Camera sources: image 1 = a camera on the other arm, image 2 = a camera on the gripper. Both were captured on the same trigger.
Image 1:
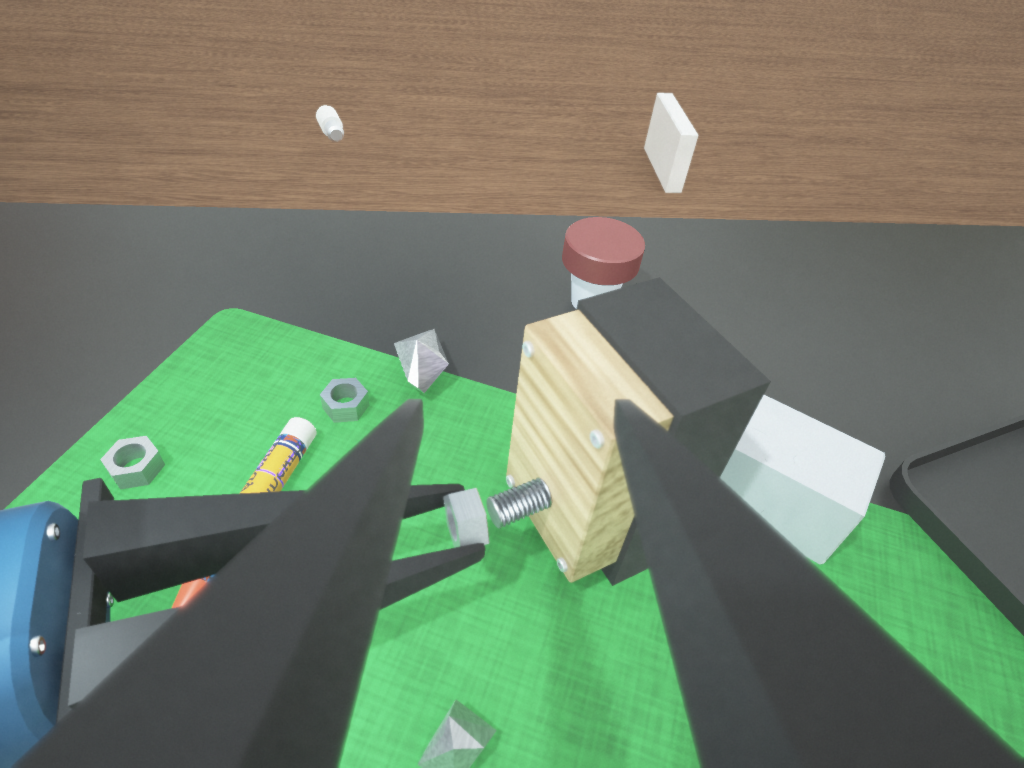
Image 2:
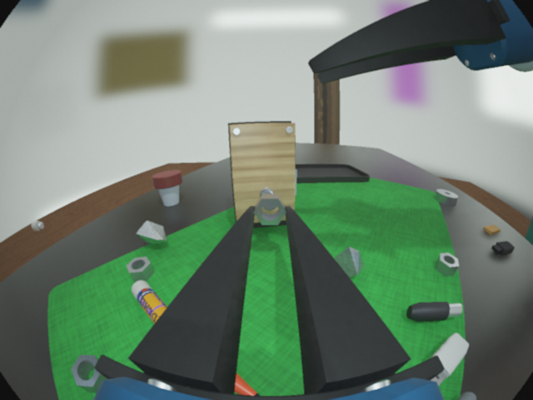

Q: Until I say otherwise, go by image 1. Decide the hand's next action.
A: Tilt the held part's rear end 8 deg down in the image and 3 deg toward the camera, pivoting on its leading end. Move the held part 1 mm down in the image. Then guide it straight on.
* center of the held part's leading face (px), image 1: (479, 516)
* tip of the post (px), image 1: (493, 513)
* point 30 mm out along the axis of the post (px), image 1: (413, 545)
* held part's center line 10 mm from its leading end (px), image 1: (452, 522)
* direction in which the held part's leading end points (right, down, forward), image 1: [0.94, -0.18, 0.29]
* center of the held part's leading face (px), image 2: (270, 206)
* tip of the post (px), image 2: (270, 203)
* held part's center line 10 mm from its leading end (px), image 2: (270, 212)
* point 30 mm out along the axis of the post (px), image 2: (277, 222)
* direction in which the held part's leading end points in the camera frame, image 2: [0.02, -0.36, 0.93]
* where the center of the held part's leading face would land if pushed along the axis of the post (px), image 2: (269, 203)
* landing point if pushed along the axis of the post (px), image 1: (491, 511)
